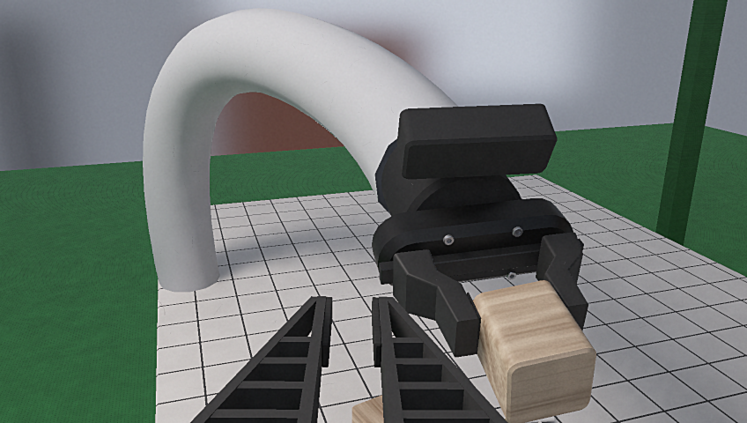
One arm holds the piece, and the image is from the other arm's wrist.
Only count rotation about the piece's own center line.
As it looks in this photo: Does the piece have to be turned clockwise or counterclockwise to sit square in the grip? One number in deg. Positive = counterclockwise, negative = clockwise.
-5

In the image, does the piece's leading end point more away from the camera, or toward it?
Toward

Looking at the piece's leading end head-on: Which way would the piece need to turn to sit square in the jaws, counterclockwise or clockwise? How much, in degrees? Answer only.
Clockwise, 5°
